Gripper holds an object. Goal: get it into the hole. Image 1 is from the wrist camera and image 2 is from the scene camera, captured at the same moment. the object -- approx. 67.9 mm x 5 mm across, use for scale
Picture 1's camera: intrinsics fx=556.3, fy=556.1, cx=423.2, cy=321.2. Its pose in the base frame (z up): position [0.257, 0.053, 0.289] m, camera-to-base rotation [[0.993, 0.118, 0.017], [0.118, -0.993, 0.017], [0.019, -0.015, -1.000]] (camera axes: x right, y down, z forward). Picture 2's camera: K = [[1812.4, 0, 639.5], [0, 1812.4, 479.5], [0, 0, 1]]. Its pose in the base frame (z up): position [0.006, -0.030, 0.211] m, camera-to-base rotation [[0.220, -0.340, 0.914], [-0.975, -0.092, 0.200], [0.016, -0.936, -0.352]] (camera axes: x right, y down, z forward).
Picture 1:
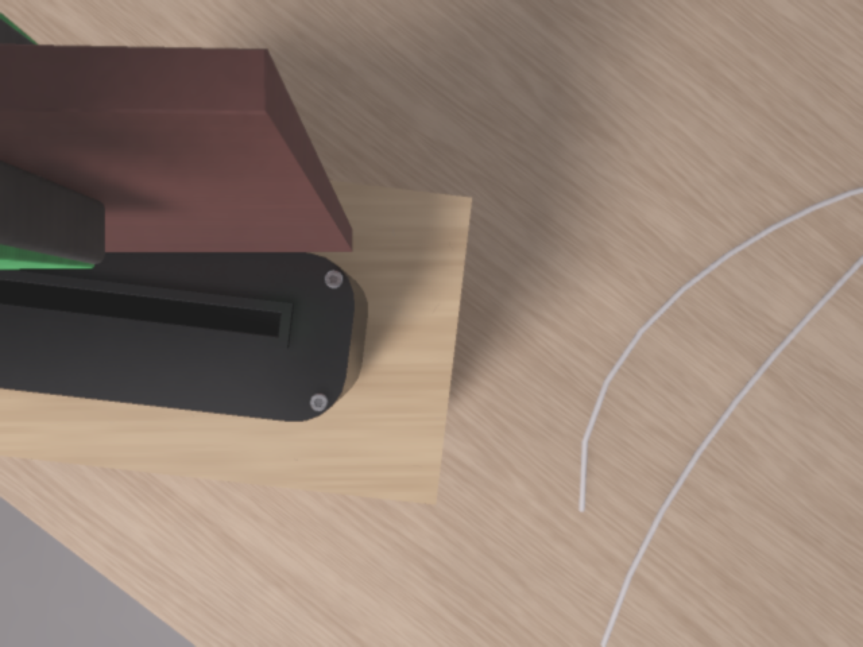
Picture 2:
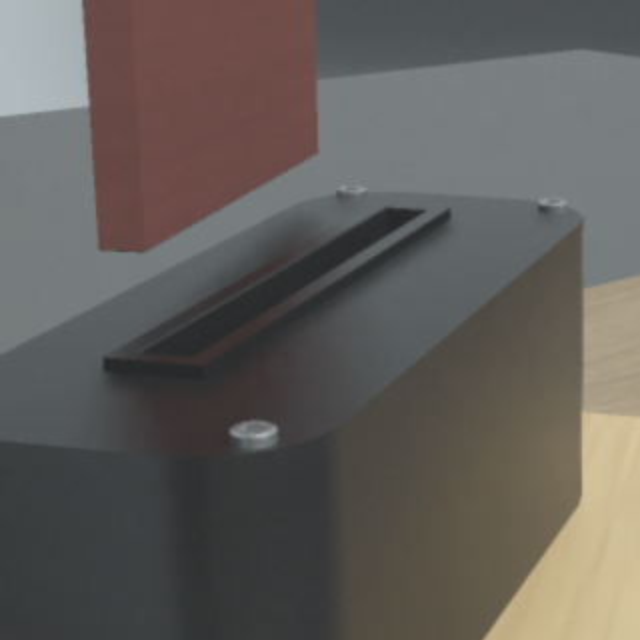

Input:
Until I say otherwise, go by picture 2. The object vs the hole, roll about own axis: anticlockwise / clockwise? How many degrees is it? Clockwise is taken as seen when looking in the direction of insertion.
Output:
Anticlockwise, 7°
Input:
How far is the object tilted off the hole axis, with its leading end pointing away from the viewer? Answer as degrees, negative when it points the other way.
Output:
-1
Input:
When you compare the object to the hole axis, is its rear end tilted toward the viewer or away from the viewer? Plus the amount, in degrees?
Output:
Away, 1°
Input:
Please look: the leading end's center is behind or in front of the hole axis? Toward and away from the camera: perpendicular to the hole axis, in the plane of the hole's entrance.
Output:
Behind
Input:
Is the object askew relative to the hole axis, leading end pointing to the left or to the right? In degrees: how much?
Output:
Left, 1°
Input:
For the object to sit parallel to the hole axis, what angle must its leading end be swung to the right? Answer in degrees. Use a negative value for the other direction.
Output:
+1
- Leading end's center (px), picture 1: (198,240)
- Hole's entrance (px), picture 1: (130,307)
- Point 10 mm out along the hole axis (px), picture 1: (105,305)
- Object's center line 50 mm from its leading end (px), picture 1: (63,184)
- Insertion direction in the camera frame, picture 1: [-0.02, 0.01, 1.00]
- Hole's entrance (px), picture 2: (304,270)
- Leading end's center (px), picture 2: (224,195)
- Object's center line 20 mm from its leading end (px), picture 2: (217,26)
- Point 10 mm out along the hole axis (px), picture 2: (299,182)
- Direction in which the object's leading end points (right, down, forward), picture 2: [-0.03, 0.95, 0.33]
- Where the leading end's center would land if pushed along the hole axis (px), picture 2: (226,231)
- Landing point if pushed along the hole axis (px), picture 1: (206,243)
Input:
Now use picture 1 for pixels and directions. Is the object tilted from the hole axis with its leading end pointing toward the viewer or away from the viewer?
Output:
Away
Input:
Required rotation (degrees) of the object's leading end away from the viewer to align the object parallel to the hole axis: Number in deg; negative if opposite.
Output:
-2
